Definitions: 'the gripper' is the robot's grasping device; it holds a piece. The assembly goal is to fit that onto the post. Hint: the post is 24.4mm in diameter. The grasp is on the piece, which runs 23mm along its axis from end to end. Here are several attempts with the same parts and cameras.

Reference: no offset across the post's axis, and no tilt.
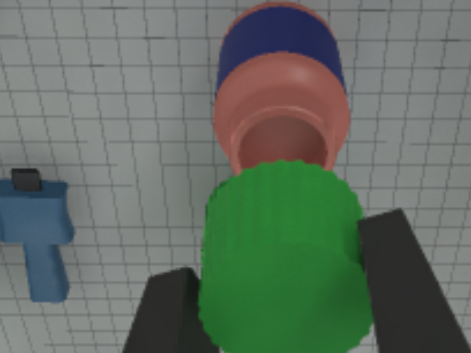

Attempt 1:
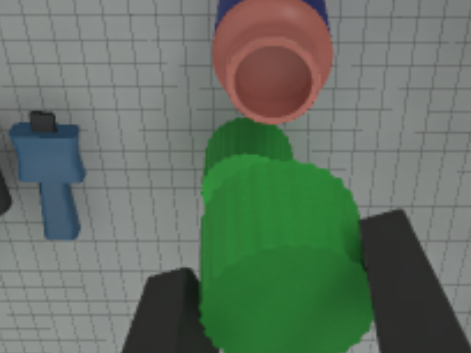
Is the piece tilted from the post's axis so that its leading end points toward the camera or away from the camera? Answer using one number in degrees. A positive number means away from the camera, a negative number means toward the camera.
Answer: -2

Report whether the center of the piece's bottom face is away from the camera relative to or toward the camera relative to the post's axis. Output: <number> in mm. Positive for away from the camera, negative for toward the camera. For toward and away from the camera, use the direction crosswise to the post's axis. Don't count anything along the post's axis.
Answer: +1.8

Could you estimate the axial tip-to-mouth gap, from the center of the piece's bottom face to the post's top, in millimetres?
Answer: 56.6 mm

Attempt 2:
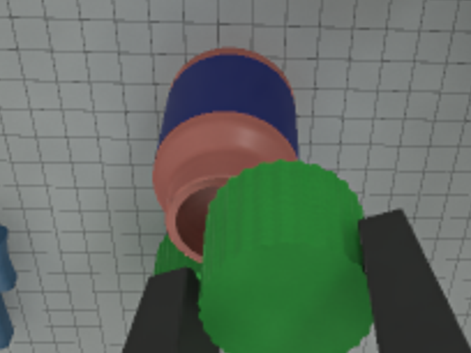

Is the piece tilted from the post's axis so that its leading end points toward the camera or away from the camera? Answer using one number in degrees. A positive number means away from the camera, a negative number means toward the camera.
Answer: 0

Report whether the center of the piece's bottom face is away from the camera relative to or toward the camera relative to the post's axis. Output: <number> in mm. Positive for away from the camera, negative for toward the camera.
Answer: -5.1

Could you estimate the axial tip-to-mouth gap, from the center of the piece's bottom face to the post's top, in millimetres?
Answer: 6.6 mm

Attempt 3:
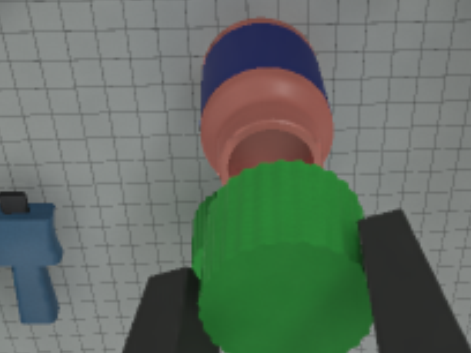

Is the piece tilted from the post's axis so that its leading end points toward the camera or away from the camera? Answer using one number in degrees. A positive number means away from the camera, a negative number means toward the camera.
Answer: -1

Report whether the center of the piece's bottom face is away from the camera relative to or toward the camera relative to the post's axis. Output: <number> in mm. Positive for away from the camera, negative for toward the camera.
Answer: -3.7

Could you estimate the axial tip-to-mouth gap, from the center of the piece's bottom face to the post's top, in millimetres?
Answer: 27.6 mm

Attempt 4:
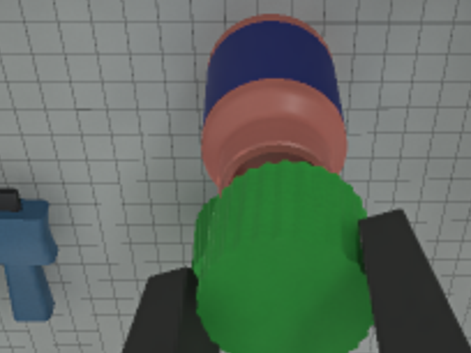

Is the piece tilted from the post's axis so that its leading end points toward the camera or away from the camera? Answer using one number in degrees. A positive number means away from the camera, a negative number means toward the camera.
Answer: +5

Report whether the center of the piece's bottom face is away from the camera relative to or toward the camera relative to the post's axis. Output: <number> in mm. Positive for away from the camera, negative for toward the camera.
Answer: -0.3

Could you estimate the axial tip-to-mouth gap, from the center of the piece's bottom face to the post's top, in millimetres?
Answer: 12.5 mm
